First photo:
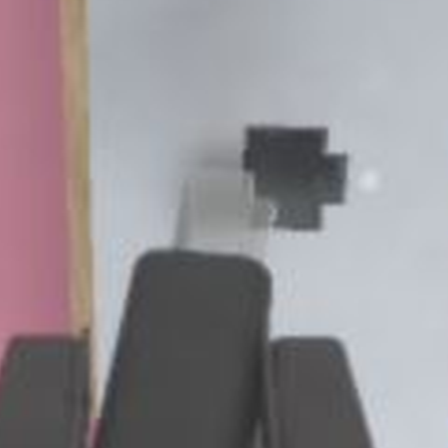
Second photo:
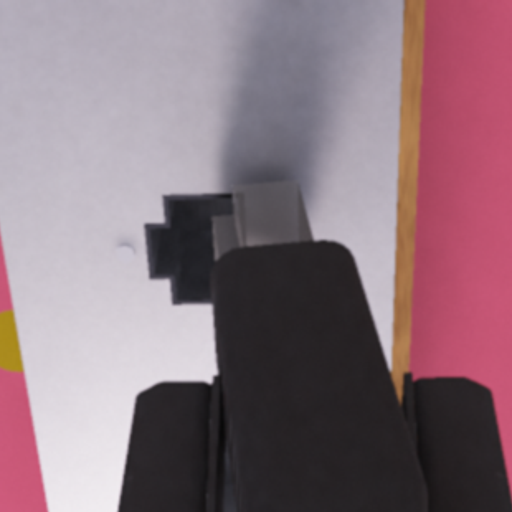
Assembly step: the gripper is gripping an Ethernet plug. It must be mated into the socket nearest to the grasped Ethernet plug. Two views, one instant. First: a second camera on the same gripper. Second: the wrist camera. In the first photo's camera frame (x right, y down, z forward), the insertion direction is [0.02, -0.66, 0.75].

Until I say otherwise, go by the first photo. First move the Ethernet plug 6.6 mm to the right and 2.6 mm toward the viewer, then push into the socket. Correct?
Not yet. Swing the Ethernet plug's back end 7° to the right, pivoting on its tip. Then make that move, and slide it straight in.
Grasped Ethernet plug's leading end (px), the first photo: (220, 211)
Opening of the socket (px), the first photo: (283, 179)
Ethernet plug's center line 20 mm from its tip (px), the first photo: (195, 342)
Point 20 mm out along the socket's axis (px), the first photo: (291, 308)
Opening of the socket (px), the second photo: (206, 250)
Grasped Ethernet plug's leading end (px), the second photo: (266, 232)
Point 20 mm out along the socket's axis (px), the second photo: (195, 359)
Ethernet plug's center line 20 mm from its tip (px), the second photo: (290, 340)
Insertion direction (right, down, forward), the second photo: [0.05, -0.63, 0.78]
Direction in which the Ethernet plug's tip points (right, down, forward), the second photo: [-0.07, -0.62, 0.78]
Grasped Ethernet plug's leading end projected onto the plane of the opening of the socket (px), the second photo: (266, 224)
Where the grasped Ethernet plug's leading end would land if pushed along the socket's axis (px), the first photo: (220, 201)
